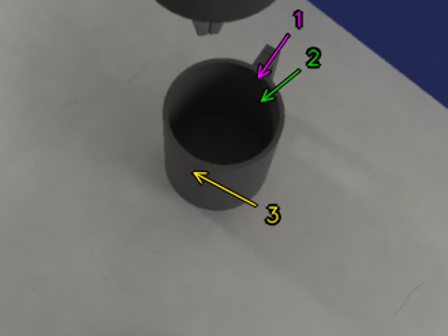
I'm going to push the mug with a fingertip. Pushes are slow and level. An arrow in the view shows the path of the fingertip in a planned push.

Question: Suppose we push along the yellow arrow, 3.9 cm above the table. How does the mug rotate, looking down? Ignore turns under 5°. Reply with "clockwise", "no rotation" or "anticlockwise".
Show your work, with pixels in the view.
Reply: The push goes from (255, 205) to (194, 172).
In the view, it goes mostly left.
The center of mass is at (223, 136).
The push's line passes below the center of mass.
Pushing left, below the center of mass, turns it clockwise.
Answer: clockwise
